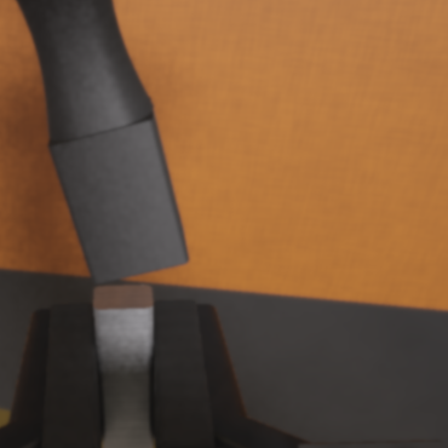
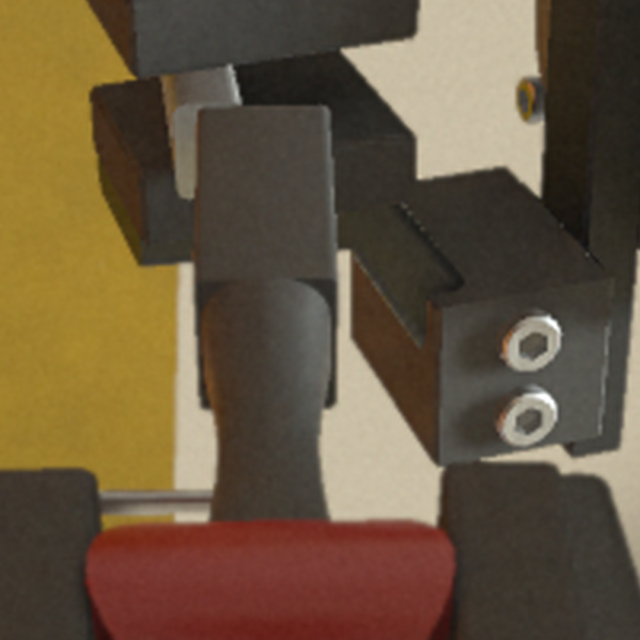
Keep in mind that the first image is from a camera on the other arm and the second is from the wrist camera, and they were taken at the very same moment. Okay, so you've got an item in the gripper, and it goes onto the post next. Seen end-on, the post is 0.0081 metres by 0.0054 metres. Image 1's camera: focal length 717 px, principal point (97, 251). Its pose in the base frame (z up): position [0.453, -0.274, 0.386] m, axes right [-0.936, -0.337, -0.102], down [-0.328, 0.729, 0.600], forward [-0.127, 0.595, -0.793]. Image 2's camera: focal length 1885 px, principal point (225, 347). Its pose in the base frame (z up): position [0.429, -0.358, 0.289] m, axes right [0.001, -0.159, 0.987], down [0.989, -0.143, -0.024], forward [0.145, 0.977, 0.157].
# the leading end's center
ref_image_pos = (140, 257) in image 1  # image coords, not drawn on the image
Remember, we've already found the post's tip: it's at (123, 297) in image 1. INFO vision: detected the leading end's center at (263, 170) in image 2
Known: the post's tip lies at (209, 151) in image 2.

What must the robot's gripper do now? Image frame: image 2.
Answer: Tilt the item's back end 7° right and 12° closer to the camera, pivoting on its leading end. Shift the item 3.7 mm left and 1.8 mm farther from the camera. Then push it straight on.
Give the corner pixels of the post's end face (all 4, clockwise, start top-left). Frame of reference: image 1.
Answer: (93, 286), (151, 284), (153, 308), (93, 310)
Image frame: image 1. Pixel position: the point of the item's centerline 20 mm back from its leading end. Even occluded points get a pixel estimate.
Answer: (97, 107)
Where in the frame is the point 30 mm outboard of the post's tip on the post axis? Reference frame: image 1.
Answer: (115, 86)
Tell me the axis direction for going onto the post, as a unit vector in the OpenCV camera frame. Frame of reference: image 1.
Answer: [0.05, 0.83, 0.55]
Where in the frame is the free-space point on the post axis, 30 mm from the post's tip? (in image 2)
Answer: (246, 351)
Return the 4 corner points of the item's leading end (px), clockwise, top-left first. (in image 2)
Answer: (196, 104), (329, 102), (327, 231), (202, 233)
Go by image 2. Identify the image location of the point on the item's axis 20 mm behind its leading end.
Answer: (267, 363)
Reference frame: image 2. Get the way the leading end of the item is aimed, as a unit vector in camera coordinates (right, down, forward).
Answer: [0.00, -0.70, 0.71]
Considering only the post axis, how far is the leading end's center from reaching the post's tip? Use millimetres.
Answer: 8.8 mm
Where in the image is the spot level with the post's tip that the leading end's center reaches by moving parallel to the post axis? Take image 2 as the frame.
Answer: (252, 120)
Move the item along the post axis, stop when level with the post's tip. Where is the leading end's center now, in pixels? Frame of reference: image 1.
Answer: (141, 311)
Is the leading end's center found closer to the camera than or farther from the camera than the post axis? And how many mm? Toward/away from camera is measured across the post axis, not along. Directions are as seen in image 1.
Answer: 3.4 mm closer
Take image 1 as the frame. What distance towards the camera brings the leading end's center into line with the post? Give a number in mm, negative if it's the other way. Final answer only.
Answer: -3.4
